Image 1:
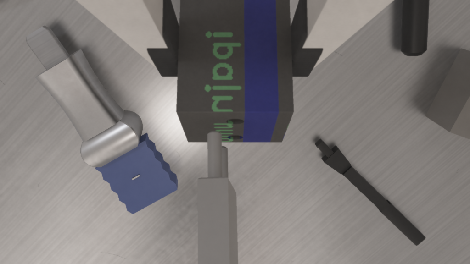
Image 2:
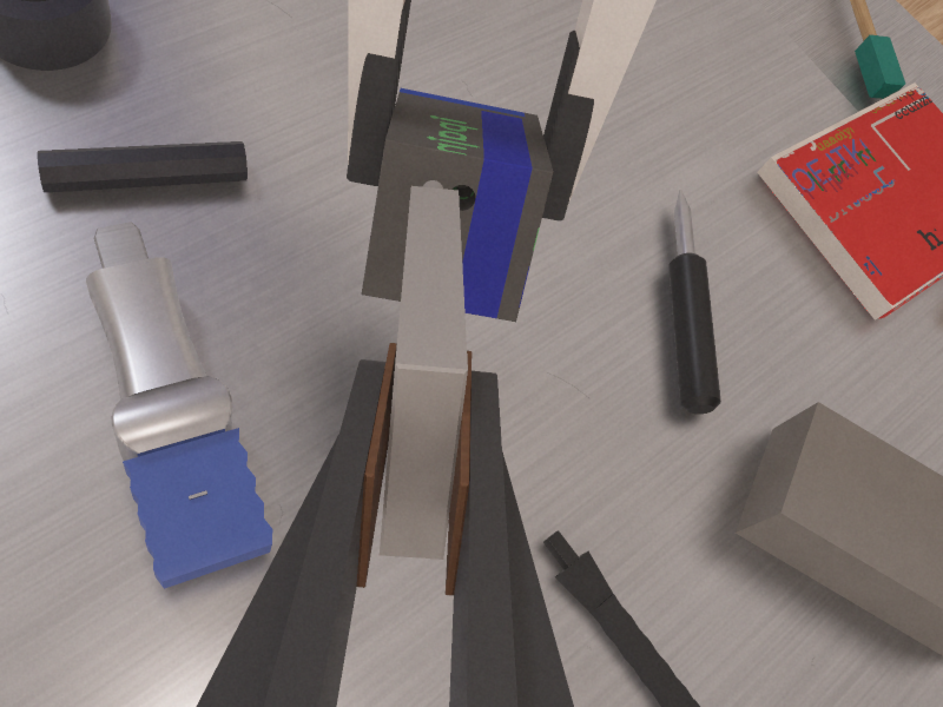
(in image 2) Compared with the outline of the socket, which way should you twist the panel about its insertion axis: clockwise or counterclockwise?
Twist it clockwise.
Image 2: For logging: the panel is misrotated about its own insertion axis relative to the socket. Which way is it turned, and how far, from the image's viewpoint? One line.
counterclockwise 4.8 degrees
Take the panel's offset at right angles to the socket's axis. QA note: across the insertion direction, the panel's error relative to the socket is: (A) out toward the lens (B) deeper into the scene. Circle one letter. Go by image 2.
A
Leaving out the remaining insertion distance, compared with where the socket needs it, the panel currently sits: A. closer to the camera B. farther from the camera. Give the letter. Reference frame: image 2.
A
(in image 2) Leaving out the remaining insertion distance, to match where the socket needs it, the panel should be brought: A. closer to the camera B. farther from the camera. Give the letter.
B
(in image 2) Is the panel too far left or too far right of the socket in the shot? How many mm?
Left, 5 mm
